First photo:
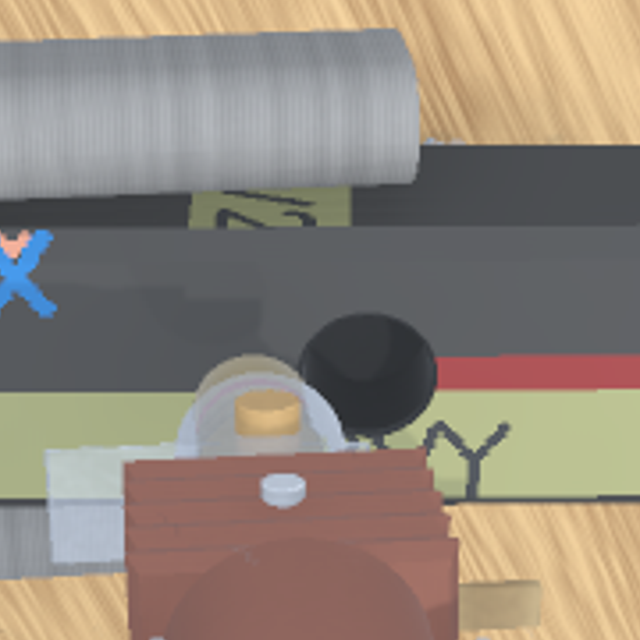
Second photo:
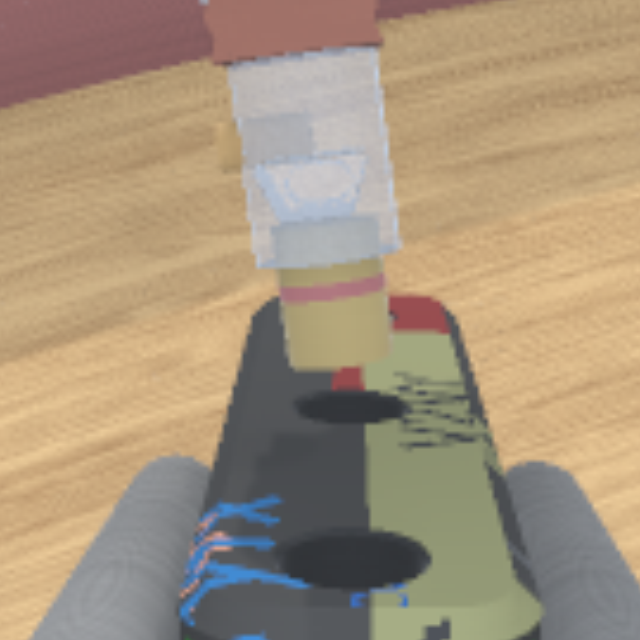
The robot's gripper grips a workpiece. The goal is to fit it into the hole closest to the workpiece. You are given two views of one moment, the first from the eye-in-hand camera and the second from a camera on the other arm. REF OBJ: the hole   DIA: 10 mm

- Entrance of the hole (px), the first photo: [367, 376]
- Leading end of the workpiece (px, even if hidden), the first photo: [252, 409]
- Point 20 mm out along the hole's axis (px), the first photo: [372, 511]
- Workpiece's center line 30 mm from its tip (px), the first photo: [282, 578]
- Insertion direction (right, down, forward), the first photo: [0.00, -0.57, 0.82]
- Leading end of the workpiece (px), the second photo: [341, 359]
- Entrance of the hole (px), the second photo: [350, 405]
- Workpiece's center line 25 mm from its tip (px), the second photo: [302, 62]
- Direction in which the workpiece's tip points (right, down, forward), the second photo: [0.13, 0.94, 0.31]
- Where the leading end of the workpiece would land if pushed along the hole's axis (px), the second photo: [340, 435]
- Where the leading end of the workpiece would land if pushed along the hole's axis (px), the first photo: [254, 367]
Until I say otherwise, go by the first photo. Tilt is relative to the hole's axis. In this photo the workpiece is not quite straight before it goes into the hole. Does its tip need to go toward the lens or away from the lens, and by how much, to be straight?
Toward the lens, 8.3°
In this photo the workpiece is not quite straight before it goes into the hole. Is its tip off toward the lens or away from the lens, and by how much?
Away from the lens, 8.3°
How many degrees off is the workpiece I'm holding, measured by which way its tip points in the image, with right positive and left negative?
-5.1°
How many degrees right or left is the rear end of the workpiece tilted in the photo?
5.1° right.
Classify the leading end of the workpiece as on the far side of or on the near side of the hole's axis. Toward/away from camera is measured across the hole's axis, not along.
Near side
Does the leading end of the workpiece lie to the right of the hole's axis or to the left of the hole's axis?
Left
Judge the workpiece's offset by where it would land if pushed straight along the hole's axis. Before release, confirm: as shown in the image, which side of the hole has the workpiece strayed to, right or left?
Left
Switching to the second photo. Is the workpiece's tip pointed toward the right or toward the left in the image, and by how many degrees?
Toward the right, 8.2°
